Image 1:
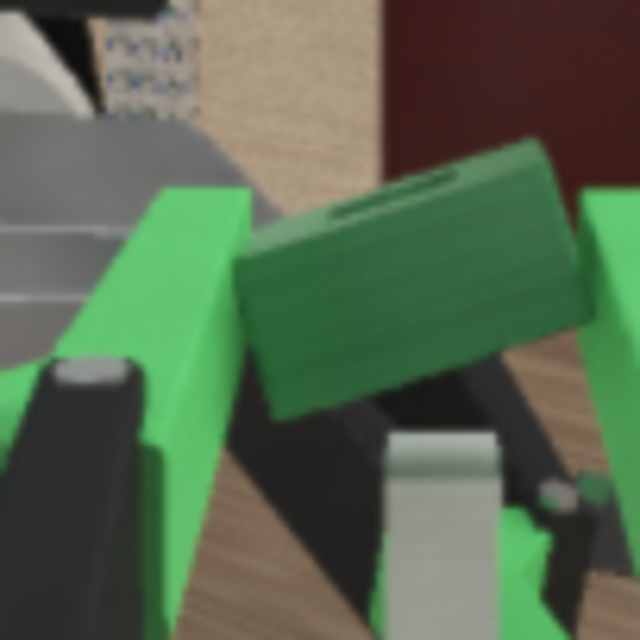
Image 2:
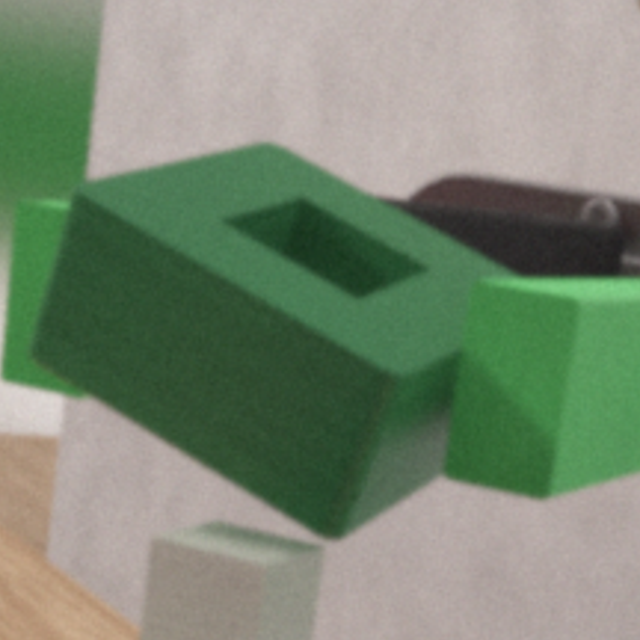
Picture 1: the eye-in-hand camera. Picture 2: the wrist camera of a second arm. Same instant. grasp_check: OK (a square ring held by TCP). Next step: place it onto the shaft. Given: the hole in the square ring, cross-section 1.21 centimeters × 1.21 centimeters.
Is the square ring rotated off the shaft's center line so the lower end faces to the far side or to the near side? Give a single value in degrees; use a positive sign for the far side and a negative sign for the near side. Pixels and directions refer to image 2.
18
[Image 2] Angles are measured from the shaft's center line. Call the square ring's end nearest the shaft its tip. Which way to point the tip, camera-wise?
Toward the camera.
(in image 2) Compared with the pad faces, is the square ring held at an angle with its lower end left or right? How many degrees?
18 degrees left
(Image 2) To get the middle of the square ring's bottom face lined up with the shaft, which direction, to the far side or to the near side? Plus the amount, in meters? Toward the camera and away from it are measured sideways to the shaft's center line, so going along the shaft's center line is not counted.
0.0009 m to the near side
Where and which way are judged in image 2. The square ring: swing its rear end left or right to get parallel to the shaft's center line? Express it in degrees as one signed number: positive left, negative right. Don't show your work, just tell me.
11
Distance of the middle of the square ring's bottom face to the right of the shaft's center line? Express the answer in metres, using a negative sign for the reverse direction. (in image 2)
0.0010
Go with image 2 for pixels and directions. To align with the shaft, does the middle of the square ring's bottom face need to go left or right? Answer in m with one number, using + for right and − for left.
-0.0010
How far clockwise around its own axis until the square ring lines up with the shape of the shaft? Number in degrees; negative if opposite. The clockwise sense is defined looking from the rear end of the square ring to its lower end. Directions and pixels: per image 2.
0
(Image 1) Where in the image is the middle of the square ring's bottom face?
(438, 342)
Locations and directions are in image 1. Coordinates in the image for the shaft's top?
(442, 455)
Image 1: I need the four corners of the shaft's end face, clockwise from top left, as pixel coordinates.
(388, 431), (495, 432), (500, 479), (386, 478)
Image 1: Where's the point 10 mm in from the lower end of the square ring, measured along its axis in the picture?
(404, 235)
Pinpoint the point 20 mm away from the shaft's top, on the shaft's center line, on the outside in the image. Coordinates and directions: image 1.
(445, 242)
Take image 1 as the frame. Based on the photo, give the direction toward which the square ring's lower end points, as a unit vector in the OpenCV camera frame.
[0.31, 0.95, -0.04]
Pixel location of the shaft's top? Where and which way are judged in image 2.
(240, 541)
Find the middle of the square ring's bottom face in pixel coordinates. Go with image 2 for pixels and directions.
(271, 402)
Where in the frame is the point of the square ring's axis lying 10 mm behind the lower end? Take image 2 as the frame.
(312, 289)
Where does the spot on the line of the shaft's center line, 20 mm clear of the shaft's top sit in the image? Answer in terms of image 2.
(272, 287)
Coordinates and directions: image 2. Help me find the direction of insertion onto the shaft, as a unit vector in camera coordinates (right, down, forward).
[-0.15, 0.97, 0.21]
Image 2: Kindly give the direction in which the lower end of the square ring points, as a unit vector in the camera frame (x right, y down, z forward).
[-0.35, 0.81, 0.47]
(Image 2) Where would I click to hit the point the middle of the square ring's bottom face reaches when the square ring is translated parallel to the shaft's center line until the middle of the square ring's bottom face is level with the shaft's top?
(253, 540)
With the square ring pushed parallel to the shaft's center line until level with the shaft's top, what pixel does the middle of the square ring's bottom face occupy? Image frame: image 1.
(437, 460)
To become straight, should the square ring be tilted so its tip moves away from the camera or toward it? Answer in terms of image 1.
It should be tilted so its tip moves away from the camera.
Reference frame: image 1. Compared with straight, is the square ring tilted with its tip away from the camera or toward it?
It's tilted with its tip toward the camera.
